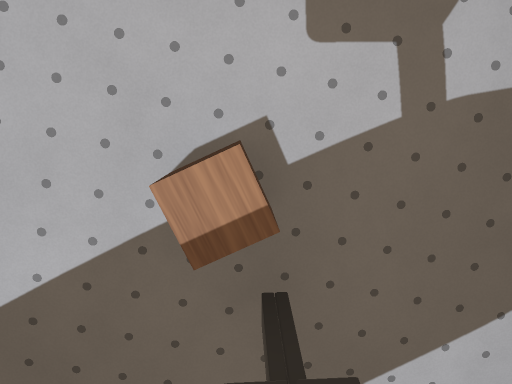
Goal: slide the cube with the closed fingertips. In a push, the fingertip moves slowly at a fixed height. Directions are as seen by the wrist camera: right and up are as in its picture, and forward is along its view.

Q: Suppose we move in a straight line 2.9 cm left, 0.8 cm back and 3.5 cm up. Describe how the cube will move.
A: It slides, and turns clockwise by about 45° (seen from above).

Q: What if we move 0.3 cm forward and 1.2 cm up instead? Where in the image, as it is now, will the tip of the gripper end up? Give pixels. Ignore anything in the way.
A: (273, 272)

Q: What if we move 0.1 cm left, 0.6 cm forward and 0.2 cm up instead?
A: (271, 295)
